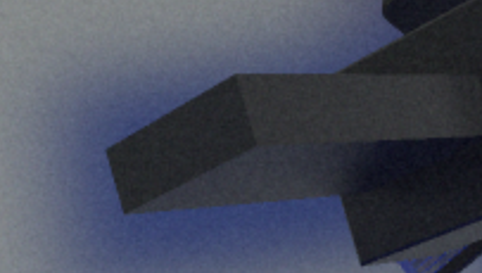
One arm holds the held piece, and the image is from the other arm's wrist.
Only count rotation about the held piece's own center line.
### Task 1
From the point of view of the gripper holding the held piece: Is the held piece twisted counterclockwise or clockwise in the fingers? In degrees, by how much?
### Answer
Counterclockwise, 22°
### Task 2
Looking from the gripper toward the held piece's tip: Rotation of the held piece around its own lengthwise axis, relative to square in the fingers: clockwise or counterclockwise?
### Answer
Counterclockwise
